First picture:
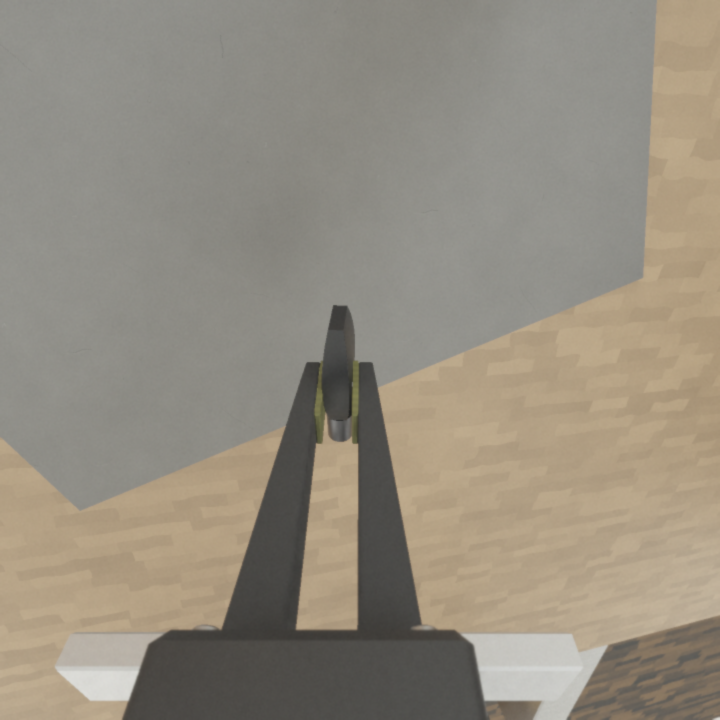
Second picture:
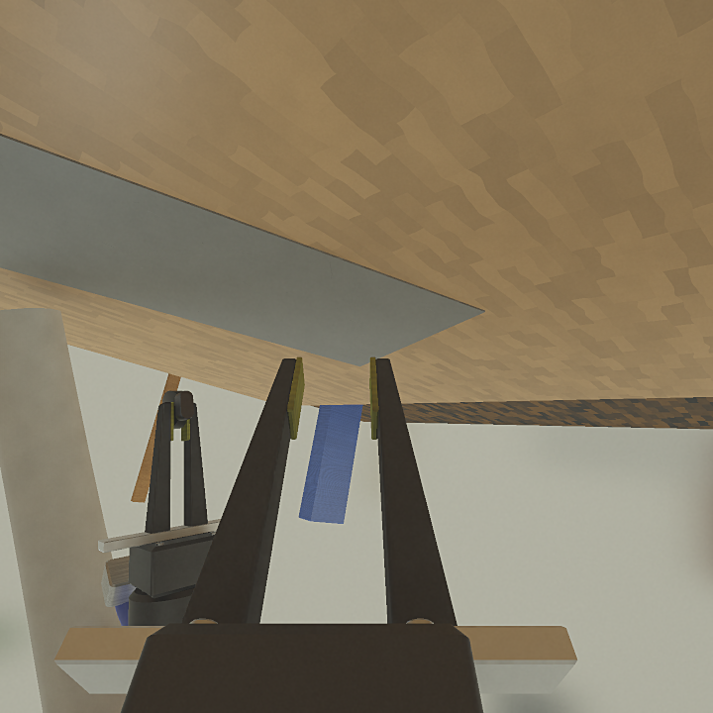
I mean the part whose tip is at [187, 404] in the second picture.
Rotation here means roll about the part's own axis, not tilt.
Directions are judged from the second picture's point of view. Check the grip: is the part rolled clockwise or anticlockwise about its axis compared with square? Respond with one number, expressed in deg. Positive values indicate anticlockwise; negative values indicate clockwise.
3
